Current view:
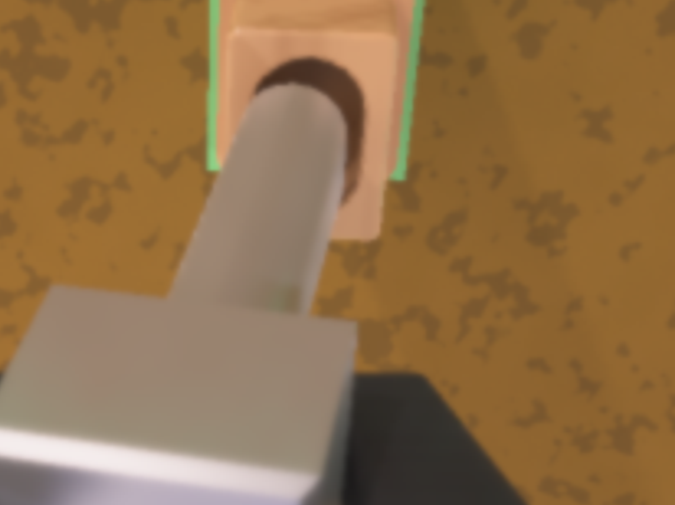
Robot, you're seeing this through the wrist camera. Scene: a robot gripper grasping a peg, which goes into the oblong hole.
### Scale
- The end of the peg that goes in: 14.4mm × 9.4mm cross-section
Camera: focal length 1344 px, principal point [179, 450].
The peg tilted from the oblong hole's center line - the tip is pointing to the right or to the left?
right

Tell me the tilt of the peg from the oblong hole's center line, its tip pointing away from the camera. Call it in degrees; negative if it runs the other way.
-5.8

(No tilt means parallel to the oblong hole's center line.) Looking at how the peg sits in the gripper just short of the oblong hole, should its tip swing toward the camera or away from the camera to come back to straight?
Its tip should swing 5.8° away from the camera.

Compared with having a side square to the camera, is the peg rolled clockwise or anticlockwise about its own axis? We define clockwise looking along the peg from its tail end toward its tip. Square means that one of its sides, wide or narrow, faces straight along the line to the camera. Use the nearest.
anticlockwise
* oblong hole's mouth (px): [306, 140]
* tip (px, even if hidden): [294, 153]
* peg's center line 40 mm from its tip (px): [194, 444]
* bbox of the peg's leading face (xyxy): [252, 89, 337, 213]
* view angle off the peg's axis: 30.7°
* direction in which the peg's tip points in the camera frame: [0.23, -0.66, 0.72]
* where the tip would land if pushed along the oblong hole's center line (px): [295, 140]
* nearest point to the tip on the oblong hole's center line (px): [305, 154]
